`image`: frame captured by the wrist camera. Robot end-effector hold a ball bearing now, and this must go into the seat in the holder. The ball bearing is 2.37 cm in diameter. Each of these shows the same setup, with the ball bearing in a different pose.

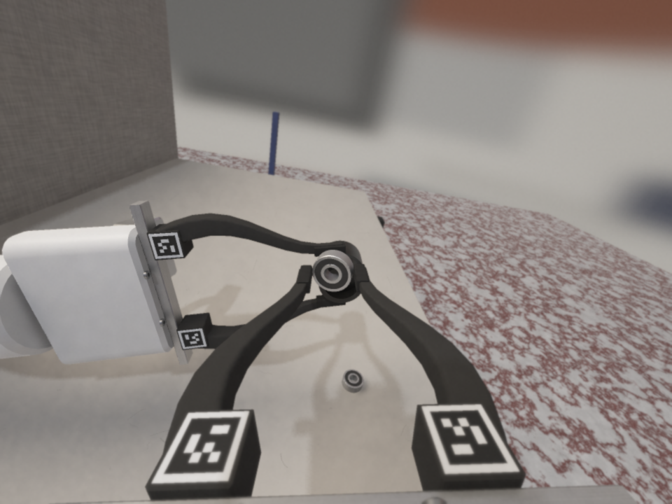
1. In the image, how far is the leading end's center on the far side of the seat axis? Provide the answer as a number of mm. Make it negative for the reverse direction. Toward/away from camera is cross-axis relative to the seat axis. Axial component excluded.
-16.0
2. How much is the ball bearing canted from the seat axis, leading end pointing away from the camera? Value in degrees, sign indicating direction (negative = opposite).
0
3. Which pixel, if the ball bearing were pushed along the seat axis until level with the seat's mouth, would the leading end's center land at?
[334, 262]
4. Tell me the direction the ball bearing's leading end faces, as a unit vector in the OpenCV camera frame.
[0.22, -0.40, 0.89]

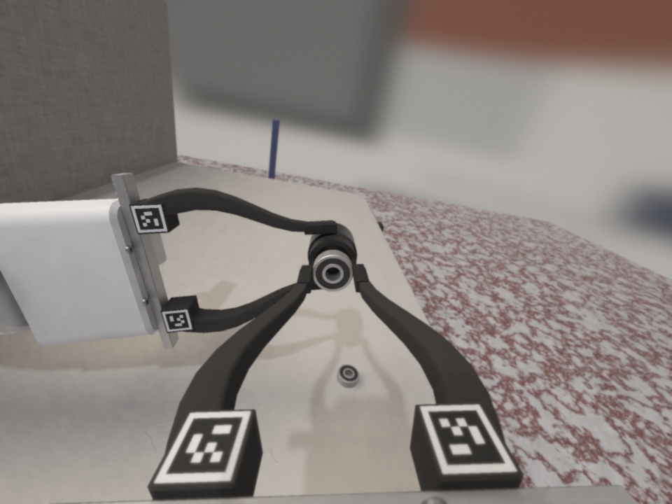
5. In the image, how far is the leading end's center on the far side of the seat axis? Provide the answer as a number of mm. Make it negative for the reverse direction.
0.0
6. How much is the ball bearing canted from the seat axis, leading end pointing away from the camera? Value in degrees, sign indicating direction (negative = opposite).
0
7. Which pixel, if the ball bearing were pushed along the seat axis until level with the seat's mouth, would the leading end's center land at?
[332, 262]
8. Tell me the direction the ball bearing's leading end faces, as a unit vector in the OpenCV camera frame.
[-0.02, -0.37, 0.93]

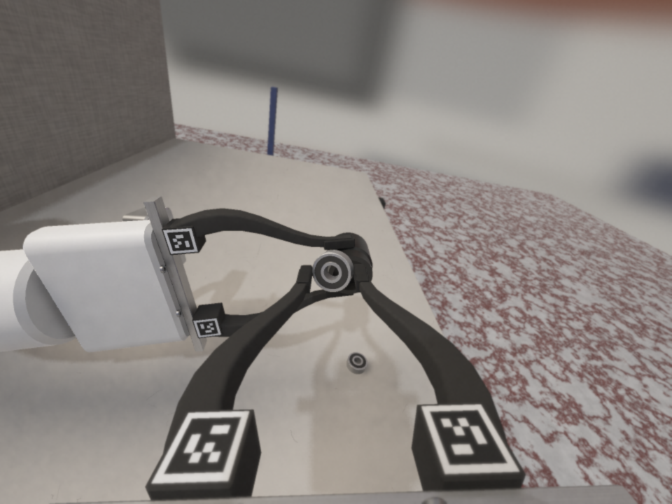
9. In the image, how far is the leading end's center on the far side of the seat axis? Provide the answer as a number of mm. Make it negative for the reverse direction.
-14.9
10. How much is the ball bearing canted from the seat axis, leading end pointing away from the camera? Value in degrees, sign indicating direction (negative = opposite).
17
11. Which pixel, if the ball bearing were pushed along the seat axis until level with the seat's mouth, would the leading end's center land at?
[334, 257]
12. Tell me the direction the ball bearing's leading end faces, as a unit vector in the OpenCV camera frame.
[0.22, -0.20, 0.96]

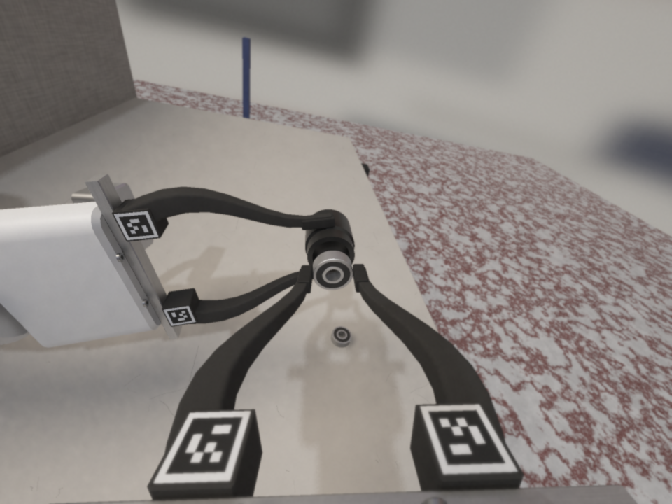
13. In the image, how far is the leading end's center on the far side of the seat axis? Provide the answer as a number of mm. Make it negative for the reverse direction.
-0.2
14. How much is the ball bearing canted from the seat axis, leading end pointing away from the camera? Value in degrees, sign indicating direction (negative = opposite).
0
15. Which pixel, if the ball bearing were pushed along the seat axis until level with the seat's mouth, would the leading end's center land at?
[331, 256]
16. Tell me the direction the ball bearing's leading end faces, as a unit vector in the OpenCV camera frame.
[-0.08, -0.56, 0.82]

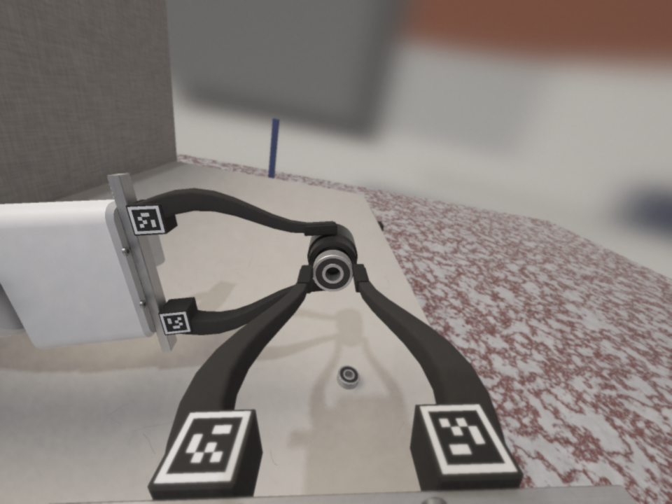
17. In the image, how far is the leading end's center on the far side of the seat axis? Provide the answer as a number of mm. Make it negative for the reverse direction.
0.0
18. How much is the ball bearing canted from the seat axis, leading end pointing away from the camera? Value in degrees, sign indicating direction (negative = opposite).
0
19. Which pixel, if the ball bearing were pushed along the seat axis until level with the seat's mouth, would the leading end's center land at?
[332, 264]
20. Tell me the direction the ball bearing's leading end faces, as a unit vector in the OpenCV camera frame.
[-0.02, -0.37, 0.93]

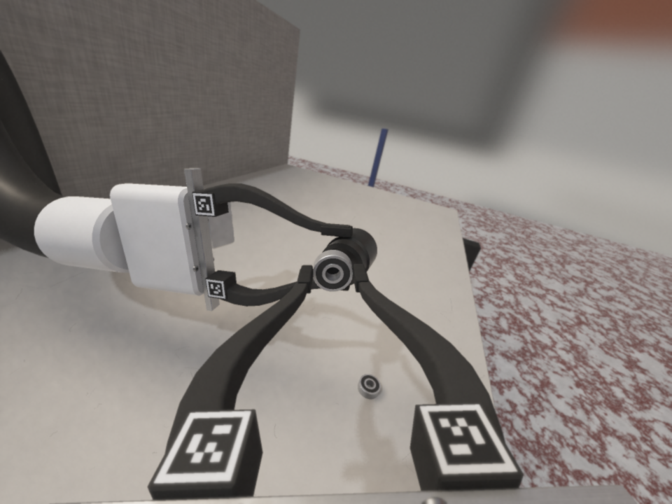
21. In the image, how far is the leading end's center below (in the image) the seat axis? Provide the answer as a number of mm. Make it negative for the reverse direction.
-4.0
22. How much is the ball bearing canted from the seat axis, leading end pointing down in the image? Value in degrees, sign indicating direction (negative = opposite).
-2
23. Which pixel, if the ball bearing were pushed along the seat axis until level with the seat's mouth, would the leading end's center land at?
[341, 259]
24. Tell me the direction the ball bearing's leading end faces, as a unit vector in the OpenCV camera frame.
[-0.02, -0.37, 0.93]
